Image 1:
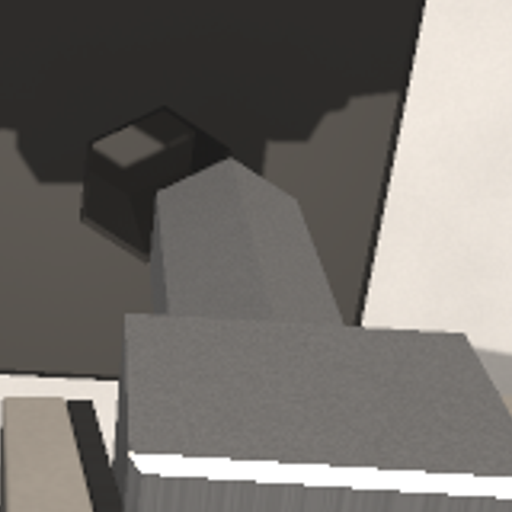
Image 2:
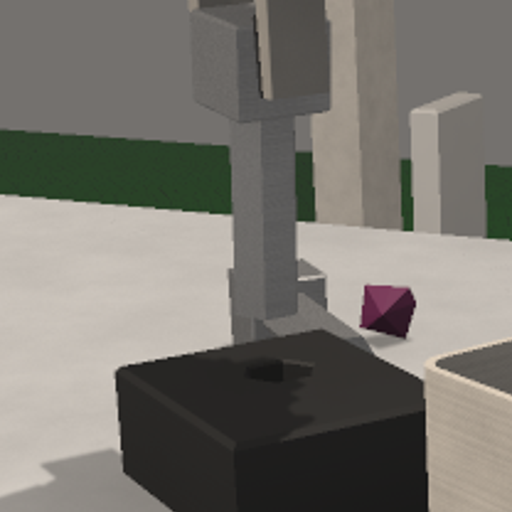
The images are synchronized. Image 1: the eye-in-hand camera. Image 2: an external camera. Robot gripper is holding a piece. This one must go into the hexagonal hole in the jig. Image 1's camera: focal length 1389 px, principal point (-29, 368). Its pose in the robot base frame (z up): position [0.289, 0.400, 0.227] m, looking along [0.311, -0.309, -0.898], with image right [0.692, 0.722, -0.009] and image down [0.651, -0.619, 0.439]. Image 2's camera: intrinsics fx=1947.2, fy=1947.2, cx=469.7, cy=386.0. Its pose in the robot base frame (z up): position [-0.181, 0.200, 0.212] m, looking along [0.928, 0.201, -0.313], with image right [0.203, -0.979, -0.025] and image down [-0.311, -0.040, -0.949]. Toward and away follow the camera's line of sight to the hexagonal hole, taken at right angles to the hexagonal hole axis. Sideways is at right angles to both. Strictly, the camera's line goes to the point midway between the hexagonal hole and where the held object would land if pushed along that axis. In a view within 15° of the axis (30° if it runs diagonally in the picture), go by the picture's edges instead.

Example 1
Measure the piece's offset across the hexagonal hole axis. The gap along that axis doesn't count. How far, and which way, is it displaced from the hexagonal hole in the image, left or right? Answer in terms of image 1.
6.1 mm right

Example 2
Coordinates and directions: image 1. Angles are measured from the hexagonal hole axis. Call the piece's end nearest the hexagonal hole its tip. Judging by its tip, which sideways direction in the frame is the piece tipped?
Right

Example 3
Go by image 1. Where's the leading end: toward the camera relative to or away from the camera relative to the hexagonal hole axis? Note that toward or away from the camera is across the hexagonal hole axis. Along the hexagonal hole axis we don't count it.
Away

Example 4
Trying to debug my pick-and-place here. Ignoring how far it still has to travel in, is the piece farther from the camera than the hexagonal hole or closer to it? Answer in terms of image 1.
Farther

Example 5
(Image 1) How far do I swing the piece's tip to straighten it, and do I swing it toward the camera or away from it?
2.1°, toward the camera
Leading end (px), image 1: (221, 233)
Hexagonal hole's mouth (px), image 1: (155, 186)
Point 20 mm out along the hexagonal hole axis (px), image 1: (171, 235)
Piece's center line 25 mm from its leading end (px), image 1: (238, 307)
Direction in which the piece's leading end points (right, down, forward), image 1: [0.09, -0.43, 0.90]
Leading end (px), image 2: (267, 308)
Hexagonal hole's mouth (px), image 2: (279, 370)
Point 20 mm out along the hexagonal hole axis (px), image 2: (276, 306)
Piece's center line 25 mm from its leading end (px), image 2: (265, 229)
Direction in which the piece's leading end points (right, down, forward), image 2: [-0.02, 0.93, 0.38]
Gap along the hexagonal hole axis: 17.7 mm
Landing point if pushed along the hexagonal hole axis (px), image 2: (270, 364)
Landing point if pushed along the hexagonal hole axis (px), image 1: (203, 190)

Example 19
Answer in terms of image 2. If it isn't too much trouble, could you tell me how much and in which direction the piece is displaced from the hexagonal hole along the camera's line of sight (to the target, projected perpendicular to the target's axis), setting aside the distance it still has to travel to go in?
6.4 mm away from the camera

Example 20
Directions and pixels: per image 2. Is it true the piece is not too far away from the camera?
No
